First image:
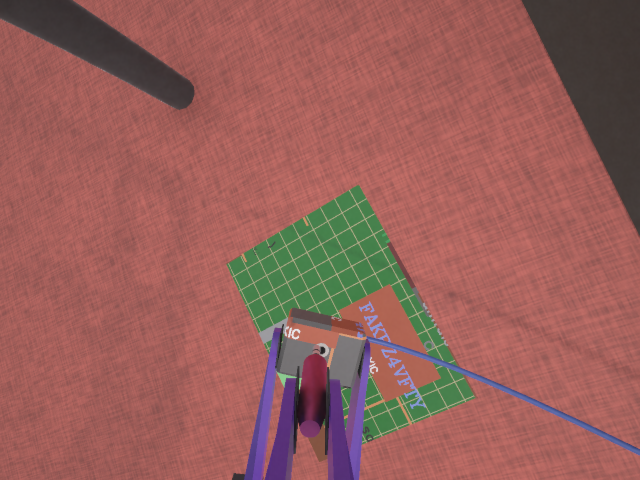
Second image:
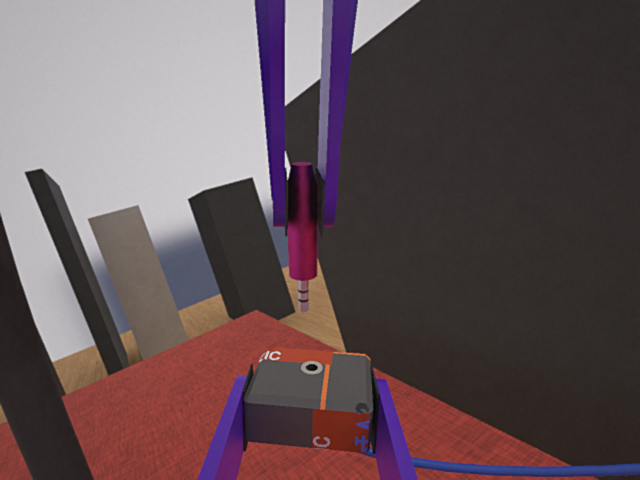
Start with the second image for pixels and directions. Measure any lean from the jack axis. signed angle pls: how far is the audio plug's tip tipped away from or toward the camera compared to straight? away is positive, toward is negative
+5°
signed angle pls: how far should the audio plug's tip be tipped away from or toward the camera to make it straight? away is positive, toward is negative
-5°
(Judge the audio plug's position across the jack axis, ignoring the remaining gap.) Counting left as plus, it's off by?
3.2 mm
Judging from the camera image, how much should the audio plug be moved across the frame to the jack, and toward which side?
3.2 mm toward the right
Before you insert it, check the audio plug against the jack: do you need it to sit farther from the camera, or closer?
Closer
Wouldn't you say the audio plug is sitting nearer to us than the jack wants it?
No
